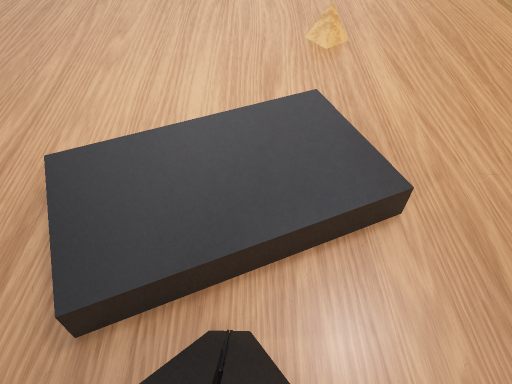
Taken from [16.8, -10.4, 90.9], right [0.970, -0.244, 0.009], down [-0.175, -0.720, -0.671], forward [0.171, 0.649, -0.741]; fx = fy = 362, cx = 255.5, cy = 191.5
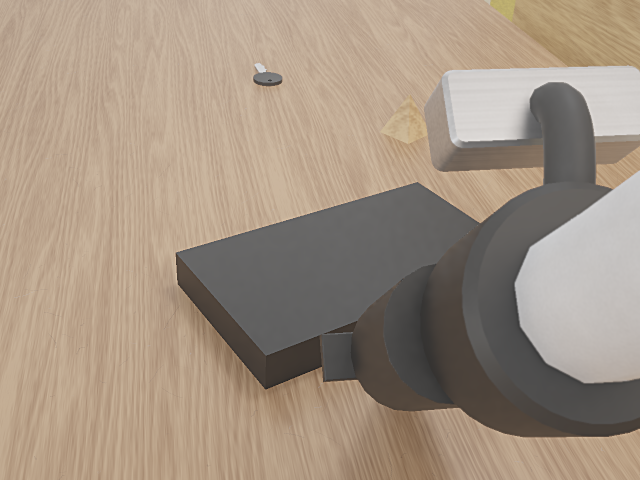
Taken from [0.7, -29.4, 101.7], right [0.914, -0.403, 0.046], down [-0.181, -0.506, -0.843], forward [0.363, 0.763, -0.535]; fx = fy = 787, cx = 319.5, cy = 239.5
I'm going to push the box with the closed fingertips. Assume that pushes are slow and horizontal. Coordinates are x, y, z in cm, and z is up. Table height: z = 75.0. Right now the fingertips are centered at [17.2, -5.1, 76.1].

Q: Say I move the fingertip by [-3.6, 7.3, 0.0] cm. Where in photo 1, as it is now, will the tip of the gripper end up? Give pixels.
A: [132, 218]

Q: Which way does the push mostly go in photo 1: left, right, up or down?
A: up

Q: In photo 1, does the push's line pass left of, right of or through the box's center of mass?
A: Left of it

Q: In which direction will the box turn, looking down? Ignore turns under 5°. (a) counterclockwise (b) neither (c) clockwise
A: c

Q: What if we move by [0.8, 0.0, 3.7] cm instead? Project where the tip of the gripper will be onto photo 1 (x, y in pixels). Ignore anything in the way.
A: [248, 294]
